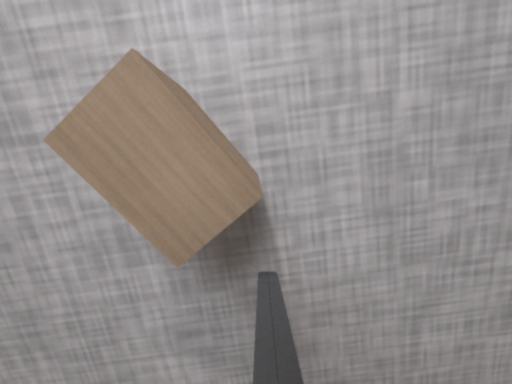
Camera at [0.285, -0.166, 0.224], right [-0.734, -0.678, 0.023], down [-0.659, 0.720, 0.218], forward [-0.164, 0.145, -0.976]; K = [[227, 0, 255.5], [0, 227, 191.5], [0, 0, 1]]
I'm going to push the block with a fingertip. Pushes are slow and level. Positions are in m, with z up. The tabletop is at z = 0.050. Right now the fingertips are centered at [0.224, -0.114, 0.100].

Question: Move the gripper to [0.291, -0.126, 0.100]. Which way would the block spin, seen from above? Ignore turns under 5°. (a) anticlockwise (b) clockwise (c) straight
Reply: c

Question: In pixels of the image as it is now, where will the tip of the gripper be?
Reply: [194, 187]
